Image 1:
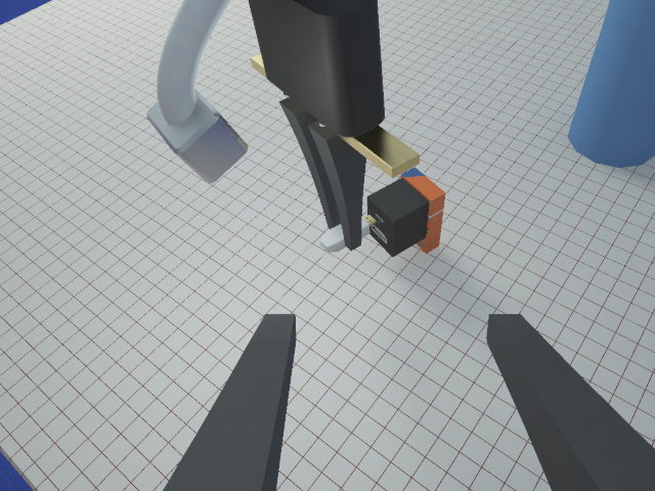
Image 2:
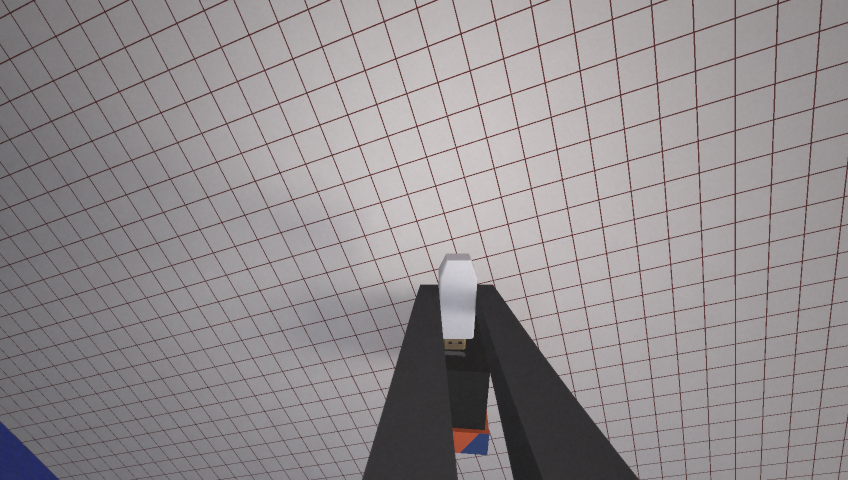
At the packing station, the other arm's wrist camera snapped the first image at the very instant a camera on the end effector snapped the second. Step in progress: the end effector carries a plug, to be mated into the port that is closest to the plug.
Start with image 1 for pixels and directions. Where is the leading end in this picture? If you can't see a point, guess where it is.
(373, 218)

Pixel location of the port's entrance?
(379, 217)

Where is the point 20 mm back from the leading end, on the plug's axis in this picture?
(346, 233)

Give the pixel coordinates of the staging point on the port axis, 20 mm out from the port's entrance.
(353, 231)

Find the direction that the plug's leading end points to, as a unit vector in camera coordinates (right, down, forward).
[0.83, -0.47, 0.32]

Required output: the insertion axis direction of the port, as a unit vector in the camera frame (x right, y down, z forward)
[0.83, -0.47, 0.32]

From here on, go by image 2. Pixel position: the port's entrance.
(454, 354)

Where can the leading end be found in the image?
(454, 347)

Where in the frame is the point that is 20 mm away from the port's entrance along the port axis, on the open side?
(455, 309)

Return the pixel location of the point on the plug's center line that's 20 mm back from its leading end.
(456, 301)

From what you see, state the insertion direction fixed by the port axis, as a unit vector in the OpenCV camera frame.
[0.00, 0.93, 0.37]

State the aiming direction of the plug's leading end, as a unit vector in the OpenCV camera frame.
[0.00, 0.93, 0.37]

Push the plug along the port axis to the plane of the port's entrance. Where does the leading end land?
(454, 357)

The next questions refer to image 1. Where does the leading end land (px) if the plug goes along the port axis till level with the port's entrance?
(379, 215)

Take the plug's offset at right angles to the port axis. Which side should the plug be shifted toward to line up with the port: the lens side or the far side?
the far side

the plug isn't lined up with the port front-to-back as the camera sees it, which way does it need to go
back, away from the camera

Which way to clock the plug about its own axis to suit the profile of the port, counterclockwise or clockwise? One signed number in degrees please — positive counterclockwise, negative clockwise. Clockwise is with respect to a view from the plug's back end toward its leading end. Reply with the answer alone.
-5

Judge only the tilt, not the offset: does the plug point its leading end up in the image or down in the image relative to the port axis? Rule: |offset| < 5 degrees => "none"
none

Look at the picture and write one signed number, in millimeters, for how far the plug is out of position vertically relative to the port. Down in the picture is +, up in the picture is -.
-1.2 mm

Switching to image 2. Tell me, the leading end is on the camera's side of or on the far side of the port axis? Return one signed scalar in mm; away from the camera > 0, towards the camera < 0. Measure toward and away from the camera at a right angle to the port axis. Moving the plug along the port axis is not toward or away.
-2.0

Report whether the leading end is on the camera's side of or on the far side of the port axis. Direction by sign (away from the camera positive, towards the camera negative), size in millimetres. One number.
-2.0
